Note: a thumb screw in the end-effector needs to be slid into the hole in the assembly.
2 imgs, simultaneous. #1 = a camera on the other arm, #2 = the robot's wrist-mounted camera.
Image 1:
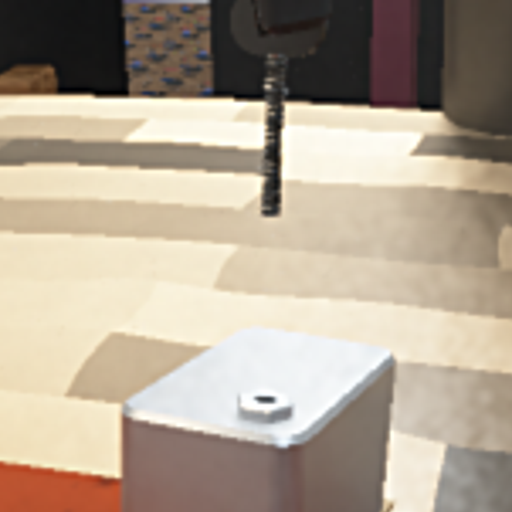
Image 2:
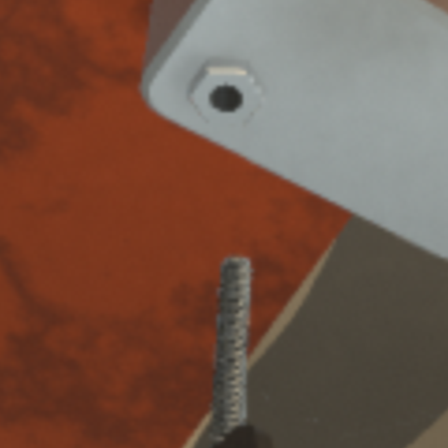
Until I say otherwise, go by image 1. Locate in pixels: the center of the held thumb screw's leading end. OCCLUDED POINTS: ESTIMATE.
(270, 215)

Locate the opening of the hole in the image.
(265, 399)

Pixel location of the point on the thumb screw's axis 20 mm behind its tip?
(274, 107)

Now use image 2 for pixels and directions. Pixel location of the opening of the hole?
(226, 98)

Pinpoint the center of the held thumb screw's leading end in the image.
(236, 265)

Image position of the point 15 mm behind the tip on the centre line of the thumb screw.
(231, 352)

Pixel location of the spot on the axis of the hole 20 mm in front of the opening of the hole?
(220, 189)

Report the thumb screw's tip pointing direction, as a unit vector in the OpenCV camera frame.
[0.01, -0.72, 0.70]

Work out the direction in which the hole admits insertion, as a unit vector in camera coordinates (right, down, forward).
[0.01, -0.72, 0.69]

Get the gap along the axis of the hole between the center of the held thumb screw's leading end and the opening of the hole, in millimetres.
34.7

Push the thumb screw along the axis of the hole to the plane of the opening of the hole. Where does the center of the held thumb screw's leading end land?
(245, 99)

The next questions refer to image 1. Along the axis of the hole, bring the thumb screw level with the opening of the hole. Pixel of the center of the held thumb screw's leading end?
(262, 394)

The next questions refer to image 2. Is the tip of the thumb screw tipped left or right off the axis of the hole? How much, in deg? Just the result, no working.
0.1° right

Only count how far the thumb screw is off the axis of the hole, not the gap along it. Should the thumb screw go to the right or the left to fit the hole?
It should go to the left.

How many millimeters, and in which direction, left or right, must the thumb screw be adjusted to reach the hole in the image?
2.7 mm, left

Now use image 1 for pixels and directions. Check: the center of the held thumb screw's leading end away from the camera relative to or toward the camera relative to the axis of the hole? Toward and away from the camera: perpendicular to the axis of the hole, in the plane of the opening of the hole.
away
